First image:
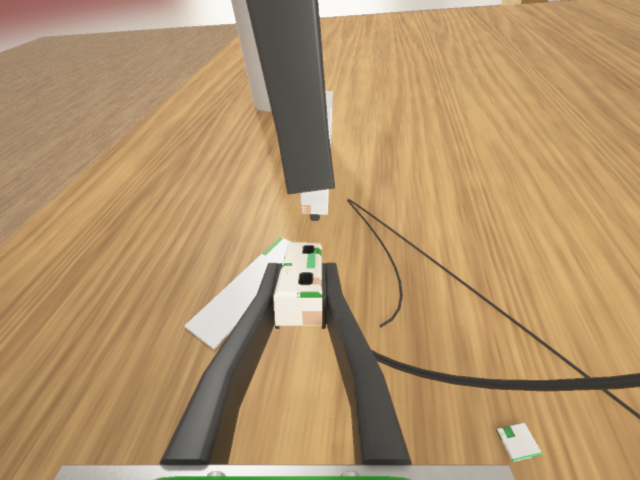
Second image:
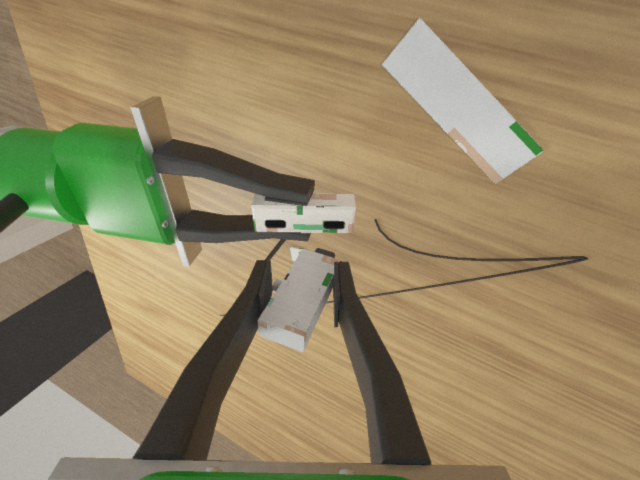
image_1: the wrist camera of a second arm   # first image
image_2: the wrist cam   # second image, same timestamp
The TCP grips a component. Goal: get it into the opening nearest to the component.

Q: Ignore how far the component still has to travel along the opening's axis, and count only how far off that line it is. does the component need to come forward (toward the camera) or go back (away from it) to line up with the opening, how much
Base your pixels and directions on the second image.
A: forward, 3.9 mm

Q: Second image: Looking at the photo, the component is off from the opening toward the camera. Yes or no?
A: No

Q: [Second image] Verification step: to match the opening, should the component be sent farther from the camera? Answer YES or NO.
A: NO

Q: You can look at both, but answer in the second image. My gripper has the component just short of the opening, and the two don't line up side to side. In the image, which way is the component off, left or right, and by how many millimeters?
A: Left, 5.4 mm

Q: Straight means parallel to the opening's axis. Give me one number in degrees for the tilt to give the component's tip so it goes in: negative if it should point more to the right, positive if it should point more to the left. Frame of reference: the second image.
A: +20°

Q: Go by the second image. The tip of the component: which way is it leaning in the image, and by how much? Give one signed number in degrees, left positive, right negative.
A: -20°

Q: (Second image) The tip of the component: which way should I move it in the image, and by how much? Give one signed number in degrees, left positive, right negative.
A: 20°
